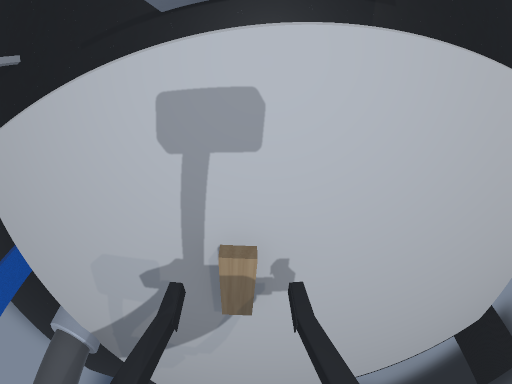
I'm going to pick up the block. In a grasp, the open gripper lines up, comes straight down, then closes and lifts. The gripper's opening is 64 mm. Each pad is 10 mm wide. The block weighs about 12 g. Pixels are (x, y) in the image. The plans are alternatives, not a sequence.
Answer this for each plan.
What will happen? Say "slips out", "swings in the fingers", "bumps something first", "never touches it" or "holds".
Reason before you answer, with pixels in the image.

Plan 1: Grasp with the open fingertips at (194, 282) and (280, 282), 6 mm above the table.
Way in: clear.
The fingers overlap it by 7 mm from their tips.
Width at the pads: 24 mm
Once gripped, the pads press on it head-on.
Weight: about 12 g
Center of mass: (237, 284), 1 mm horizontally from the middle of where it's gripped
The pads can hold that.
Answer: holds

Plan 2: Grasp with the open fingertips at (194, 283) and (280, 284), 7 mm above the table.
Way in: clear.
The fingers overlap it by 6 mm from their tips.
Width at the pads: 24 mm
Once gripped, the pads press on it head-on.
Weight: about 12 g
Center of mass: (237, 284), 1 mm horizontally from the middle of where it's gripped
The pads can hold that.
Answer: holds

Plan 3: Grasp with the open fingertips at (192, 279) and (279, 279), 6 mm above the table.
Way in: clear.
The fingers overlap it by 6 mm from their tips.
Width at the pads: 24 mm
Once gripped, the pads press on it head-on.
Weight: about 12 g
Center of mass: (237, 284), 5 mm horizontally from the middle of where it's gripped
The pads can hold that.
Answer: holds

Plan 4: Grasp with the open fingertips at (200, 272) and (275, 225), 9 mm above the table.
Way in: clear.
The fingers overlap it by 4 mm from their tips.
They meet a corner or a slope.
That's too steep for friction to hold.
Answer: slips out

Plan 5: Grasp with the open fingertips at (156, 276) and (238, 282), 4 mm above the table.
Way in: a finger hits the block at (238, 286).
Answer: bumps something first
